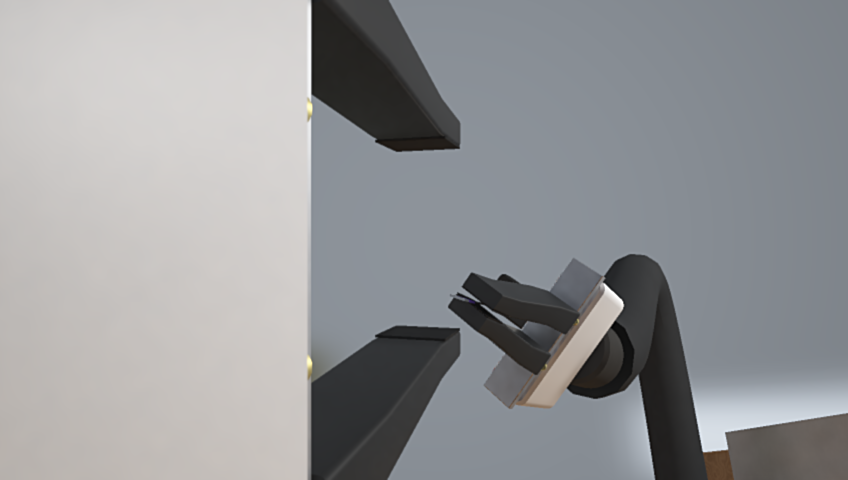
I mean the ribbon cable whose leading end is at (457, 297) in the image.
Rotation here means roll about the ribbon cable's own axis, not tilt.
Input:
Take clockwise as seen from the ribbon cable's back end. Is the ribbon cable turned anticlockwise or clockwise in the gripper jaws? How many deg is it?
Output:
18 degrees clockwise
